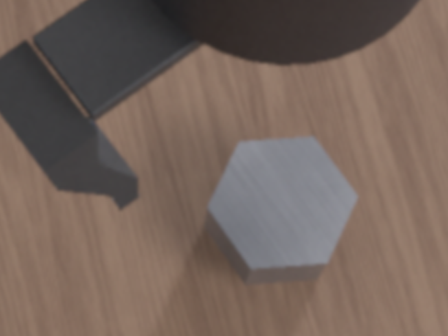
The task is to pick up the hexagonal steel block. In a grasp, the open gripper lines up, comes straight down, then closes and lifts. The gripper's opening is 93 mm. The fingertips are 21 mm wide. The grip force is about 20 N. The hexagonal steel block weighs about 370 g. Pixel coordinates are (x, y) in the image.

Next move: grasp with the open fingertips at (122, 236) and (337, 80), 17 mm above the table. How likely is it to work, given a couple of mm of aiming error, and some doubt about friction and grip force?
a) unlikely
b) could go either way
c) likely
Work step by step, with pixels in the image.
Way in: clear.
The fingers overlap it by 12 mm from their tips.
They meet a corner or a slope.
That's too steep for friction to hold.
Answer: a
